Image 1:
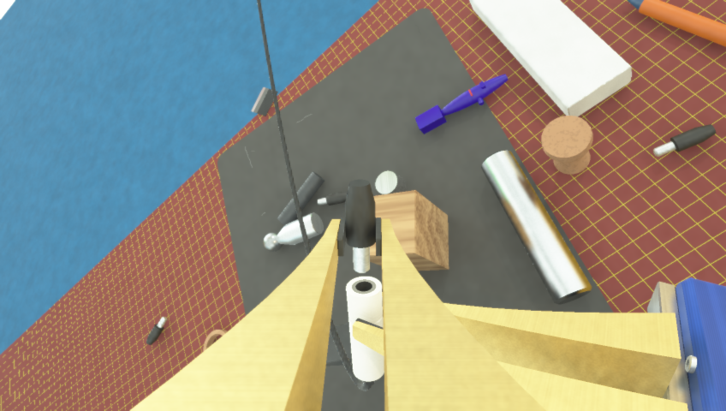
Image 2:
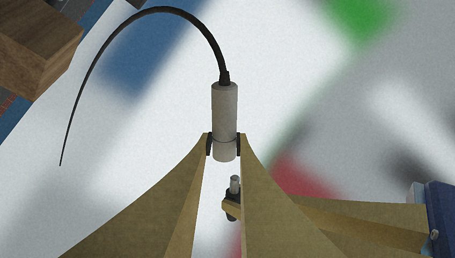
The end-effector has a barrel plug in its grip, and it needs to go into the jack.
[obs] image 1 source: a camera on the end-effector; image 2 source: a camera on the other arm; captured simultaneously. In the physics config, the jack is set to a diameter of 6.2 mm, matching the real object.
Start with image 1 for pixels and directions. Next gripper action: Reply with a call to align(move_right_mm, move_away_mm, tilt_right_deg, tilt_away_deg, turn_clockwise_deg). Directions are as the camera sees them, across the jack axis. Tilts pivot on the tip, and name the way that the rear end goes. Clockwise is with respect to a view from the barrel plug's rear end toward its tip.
align(0.4, 7.0, -2, -1, 0)
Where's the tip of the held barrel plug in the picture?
(361, 270)
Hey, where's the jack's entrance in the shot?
(363, 286)
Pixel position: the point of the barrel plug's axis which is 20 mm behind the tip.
(360, 215)
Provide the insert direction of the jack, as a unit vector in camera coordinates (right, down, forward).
[0.05, 0.91, 0.42]
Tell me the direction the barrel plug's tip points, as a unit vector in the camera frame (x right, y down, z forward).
[0.02, 0.92, 0.40]
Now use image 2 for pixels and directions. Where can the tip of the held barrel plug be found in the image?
(235, 176)
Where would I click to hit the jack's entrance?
(224, 155)
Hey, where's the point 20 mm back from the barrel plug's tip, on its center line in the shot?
(233, 204)
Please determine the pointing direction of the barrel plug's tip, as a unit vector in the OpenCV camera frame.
[0.05, -0.88, -0.47]
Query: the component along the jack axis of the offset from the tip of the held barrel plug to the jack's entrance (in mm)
11.6
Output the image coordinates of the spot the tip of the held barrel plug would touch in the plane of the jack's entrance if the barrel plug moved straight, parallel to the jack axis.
(235, 159)
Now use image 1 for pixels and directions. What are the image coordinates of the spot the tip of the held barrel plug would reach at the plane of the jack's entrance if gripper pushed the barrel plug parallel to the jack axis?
(363, 298)
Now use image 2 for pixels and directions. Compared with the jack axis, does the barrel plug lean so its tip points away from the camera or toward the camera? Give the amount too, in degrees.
1° away
